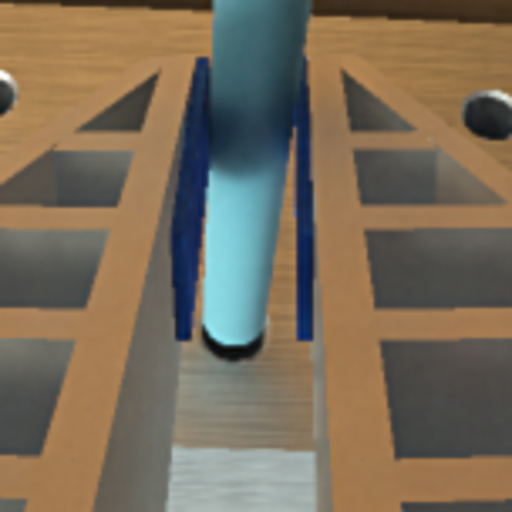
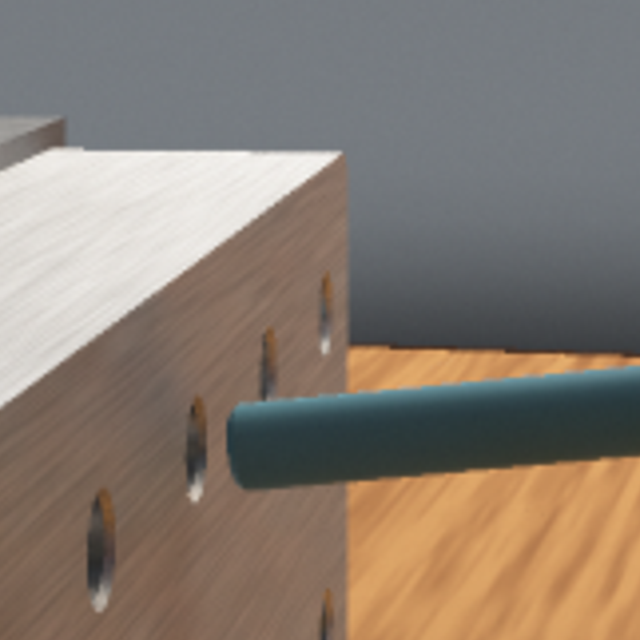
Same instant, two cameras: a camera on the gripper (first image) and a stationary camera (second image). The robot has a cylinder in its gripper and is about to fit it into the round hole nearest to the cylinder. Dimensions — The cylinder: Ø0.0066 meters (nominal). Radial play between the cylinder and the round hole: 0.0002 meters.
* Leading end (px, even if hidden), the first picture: (234,318)
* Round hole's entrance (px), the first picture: (234,330)
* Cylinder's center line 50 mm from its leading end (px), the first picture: (256,65)
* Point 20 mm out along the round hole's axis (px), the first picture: (241,232)
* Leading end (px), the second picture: (234,448)
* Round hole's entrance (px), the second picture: (196,449)
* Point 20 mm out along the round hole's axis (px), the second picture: (463,457)
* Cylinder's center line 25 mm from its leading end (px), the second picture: (568,417)
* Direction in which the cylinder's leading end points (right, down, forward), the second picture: [-0.97, 0.09, 0.20]
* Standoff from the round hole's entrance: 2.8 mm
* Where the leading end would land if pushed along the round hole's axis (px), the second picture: (196,447)
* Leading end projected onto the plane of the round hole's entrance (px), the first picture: (233,331)
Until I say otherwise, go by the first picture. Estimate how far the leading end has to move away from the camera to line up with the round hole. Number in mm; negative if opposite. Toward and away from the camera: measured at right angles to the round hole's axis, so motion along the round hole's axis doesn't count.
0.1
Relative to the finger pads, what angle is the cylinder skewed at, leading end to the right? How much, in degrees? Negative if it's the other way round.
-4.0
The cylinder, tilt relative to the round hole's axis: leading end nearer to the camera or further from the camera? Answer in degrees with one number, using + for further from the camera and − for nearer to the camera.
7.1
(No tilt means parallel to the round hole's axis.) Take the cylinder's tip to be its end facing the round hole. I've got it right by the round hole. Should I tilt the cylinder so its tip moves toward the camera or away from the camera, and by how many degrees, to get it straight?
Tip toward the camera, 7.1°
